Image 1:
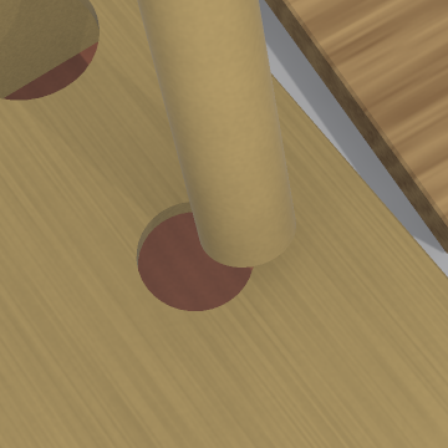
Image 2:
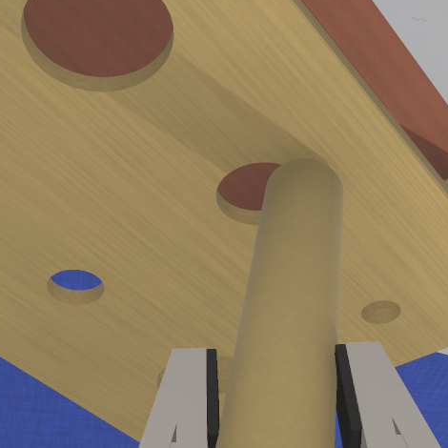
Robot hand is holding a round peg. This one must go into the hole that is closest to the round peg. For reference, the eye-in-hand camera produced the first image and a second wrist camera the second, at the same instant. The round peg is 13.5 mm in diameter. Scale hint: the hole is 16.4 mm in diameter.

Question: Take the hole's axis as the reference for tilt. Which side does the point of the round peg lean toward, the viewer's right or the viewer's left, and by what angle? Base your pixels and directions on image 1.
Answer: The viewer's right, 10°

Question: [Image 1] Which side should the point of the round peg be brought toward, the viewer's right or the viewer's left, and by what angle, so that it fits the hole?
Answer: The viewer's left, 10°

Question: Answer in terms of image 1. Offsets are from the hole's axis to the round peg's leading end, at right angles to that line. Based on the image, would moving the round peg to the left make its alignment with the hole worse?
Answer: No

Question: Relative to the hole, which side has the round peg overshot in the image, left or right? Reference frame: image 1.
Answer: Right

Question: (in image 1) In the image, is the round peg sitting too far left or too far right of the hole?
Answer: Right

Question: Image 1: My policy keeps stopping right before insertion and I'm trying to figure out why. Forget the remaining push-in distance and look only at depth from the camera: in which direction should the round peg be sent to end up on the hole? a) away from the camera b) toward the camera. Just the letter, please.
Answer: b

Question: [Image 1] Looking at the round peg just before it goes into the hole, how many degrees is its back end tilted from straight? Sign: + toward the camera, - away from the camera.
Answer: -18°

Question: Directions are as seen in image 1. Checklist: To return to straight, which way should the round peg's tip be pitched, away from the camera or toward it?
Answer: The tip should be pitched 18° away from the camera.
